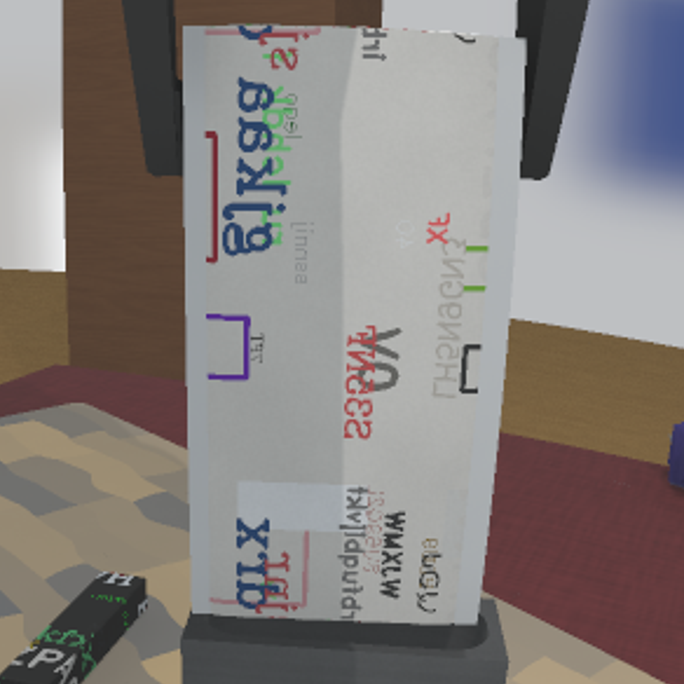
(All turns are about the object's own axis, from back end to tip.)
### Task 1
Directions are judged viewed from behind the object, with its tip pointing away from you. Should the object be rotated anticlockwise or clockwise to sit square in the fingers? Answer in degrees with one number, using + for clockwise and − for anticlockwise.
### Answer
-4
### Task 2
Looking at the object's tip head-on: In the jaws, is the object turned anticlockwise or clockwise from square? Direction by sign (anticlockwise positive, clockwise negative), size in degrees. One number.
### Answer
+4
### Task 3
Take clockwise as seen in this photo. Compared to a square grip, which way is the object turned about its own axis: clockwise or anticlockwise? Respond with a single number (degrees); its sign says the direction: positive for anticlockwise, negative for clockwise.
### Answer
-4
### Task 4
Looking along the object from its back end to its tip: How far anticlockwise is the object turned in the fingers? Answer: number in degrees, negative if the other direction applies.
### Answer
-4
